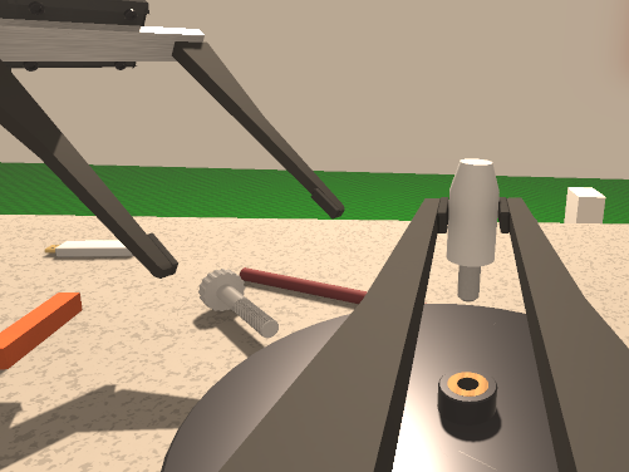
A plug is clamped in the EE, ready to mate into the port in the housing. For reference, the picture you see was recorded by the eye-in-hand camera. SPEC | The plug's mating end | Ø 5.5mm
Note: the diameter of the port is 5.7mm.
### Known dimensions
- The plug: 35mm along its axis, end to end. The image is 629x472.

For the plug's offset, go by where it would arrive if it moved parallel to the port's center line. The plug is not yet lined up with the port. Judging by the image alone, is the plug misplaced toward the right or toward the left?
Toward the left
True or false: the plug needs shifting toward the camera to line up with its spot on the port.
True
